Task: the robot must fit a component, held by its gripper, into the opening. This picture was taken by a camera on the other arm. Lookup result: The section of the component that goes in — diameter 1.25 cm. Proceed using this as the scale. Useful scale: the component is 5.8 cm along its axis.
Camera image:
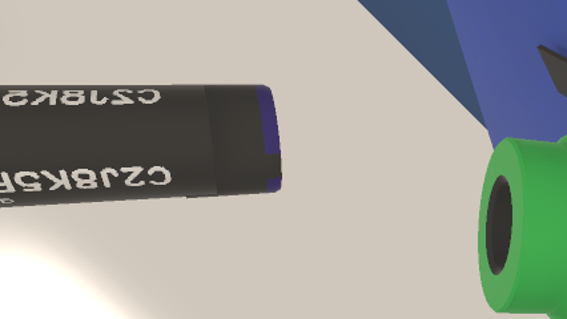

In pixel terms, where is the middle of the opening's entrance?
(498, 225)

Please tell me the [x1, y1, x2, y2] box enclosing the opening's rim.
[486, 180, 510, 270]

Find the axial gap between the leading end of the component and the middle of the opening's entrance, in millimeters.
29.0

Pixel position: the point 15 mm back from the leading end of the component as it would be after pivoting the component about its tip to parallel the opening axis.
(122, 124)

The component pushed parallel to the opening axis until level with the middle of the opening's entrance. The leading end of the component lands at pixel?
(513, 162)

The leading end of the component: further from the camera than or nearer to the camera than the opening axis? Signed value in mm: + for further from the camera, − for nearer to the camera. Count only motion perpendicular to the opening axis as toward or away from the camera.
-5.6

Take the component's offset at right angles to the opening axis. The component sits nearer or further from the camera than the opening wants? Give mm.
Nearer, 5.6 mm.

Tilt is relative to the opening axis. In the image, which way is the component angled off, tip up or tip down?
Tip up

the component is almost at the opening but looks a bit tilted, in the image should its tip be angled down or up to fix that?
its tip should be angled down.

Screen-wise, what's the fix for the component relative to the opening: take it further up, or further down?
Take it further down on the screen.

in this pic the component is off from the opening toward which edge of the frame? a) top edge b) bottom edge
a

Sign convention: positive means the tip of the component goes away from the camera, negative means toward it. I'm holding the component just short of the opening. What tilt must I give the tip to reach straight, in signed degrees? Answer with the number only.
-7

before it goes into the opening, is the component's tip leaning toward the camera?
no

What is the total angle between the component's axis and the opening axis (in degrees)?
11
